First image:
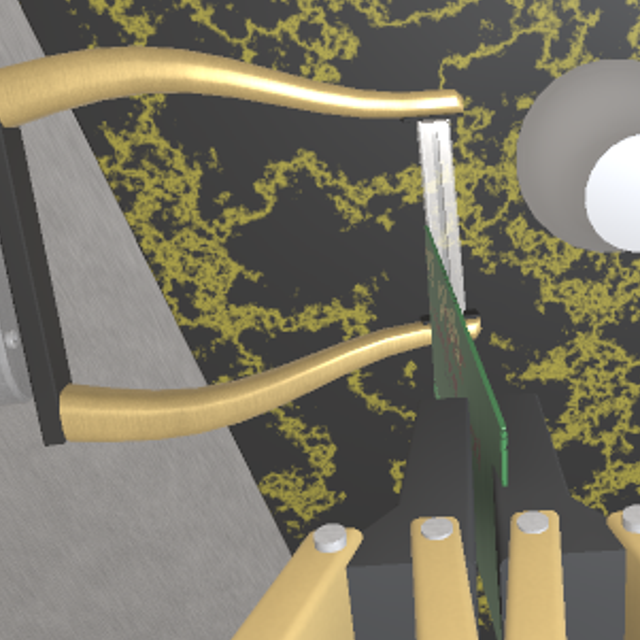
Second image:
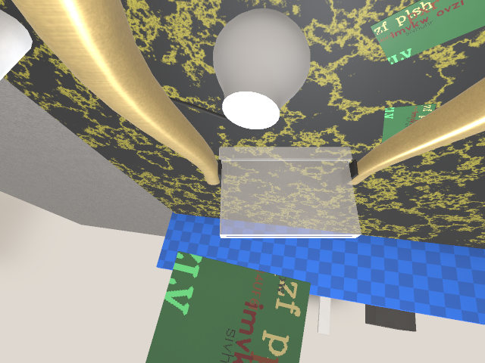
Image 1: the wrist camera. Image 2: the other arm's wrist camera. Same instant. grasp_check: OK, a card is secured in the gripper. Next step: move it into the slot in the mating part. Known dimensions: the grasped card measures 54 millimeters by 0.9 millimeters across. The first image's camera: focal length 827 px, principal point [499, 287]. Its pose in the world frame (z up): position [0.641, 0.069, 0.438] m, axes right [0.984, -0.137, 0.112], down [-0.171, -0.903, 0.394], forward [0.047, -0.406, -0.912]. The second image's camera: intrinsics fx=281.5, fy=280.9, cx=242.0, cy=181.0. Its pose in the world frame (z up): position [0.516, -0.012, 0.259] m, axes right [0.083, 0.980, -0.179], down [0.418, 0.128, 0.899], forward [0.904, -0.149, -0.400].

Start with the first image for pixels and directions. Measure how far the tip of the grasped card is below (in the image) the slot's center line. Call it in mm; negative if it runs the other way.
+20

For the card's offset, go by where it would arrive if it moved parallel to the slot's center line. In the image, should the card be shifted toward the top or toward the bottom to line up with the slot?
Toward the top

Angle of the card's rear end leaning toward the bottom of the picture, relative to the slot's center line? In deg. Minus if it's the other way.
+12

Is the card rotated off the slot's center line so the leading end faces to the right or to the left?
left

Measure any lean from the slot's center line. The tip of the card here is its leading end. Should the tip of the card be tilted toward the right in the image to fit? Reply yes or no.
yes

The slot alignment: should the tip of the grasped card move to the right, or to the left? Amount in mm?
4 mm right

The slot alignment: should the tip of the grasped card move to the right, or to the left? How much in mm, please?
4 mm right

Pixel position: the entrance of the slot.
[443, 236]

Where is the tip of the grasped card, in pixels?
[432, 322]

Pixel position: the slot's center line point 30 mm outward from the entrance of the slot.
[446, 257]

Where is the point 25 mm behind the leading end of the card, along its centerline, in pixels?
[447, 372]

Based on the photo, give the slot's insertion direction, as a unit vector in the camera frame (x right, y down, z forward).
[-0.09, -0.23, 0.97]

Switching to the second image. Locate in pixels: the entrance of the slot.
[289, 236]

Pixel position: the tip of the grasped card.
[243, 266]

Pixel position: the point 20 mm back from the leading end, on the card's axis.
[231, 320]

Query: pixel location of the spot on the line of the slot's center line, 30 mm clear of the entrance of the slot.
[294, 312]

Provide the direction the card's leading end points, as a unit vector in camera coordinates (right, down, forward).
[0.23, -0.93, 0.30]

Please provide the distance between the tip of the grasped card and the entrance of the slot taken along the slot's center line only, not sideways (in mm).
13

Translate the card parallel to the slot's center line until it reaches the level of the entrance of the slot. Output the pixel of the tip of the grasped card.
[243, 233]

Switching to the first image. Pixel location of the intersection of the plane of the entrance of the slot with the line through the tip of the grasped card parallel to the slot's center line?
[431, 309]

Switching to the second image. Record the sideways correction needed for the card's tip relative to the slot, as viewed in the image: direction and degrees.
Left, 14°

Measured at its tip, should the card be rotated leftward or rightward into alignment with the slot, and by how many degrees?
Leftward, 14°

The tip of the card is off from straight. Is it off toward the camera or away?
toward

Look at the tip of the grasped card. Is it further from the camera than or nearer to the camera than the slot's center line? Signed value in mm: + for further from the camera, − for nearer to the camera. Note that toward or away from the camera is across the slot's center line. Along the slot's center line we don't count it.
-7

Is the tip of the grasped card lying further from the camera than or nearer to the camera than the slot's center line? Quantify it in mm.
7 mm nearer
